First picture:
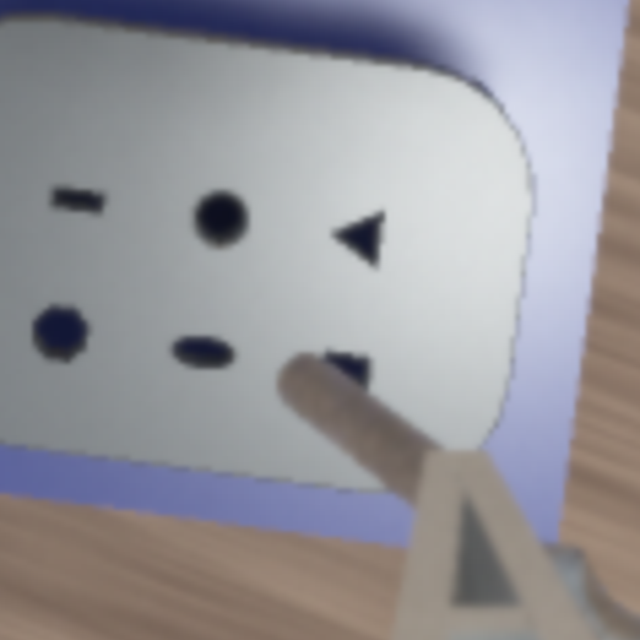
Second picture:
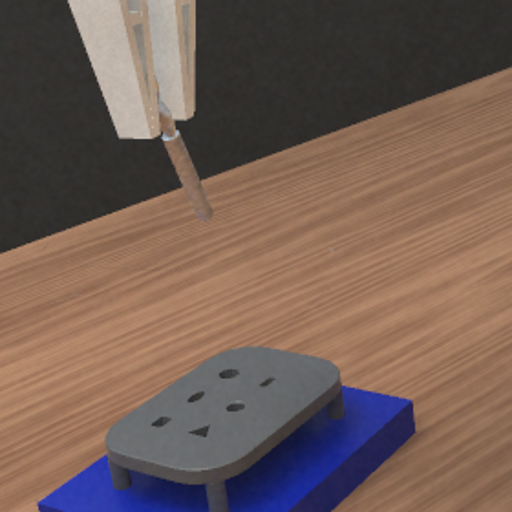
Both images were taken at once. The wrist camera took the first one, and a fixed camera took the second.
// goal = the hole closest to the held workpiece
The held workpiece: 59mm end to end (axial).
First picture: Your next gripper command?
Tilt the held workpiece's rear end 20° to the left, pivoting on its leading end. Move the held workpiece 3.6 mm to the left and 2.3 mm toward the bottom of the picture. Then guide it straight in.
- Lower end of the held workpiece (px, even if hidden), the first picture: (301, 379)
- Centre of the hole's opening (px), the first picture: (220, 219)
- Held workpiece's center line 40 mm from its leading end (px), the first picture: (584, 598)
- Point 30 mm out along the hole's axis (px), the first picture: (235, 305)
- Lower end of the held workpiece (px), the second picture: (205, 216)
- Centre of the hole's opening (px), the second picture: (235, 406)
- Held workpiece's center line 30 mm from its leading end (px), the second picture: (165, 122)
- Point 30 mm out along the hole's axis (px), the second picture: (220, 306)
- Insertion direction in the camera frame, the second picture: [0.10, 0.93, 0.35]
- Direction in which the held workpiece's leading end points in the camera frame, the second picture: [0.24, 0.75, 0.61]
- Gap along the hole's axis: 57.1 mm
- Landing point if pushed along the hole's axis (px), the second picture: (236, 413)
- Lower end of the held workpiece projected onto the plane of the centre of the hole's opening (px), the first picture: (255, 197)
